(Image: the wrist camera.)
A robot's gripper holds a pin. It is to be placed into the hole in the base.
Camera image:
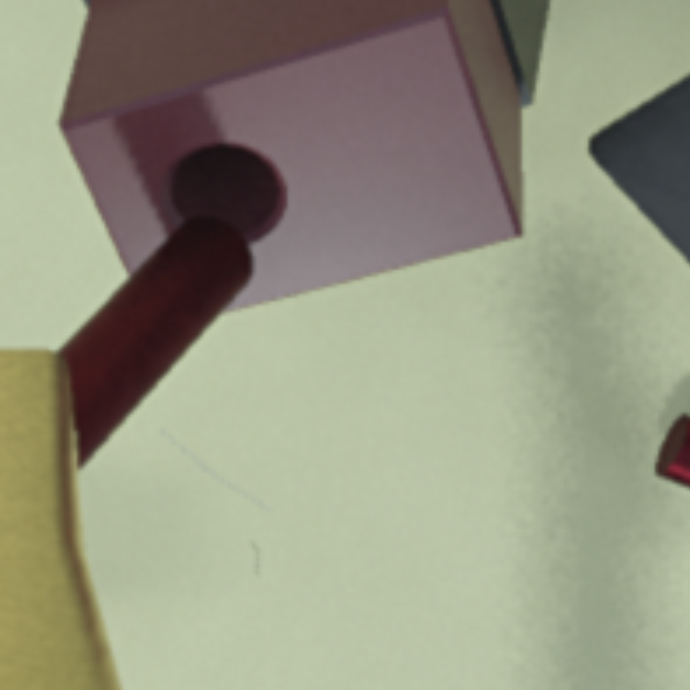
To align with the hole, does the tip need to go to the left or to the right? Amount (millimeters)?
right, 0.2 mm
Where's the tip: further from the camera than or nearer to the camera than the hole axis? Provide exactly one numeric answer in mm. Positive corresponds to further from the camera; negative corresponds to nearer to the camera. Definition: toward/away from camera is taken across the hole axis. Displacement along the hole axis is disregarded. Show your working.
Tip at (212, 255), hole at (223, 195)
Gap along the axis ≈ 1.5 mm
Pushed straight in, it lands at (214, 245)
Its miss has a component of 50.7 px further from the camera
Scale that way ≈ 9.69 px/mm
Offset = 50.7 / 9.69 = 5.2 mm
Final answer: +5.2
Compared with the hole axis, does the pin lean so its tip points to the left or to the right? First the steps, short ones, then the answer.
Tip at (212, 255)
20 mm back along its center line: (103, 372)
If it were straight, that would be at (191, 397)
The difference has a component of 90.5 px to the left
At about 12.4 px/mm, that's 90.5 / 12.4 = 7.3 mm
Its tail end leans asin(7.3 / 20) = 21° that way, so its tip points to the right
Final answer: right
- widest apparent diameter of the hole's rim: 110 px
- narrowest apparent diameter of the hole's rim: 92 px
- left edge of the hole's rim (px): (169, 188)
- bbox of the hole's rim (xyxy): [169, 148, 279, 241]
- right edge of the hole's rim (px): (278, 203)
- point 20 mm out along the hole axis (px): (202, 334)
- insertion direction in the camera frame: [0.17, -0.67, 0.72]
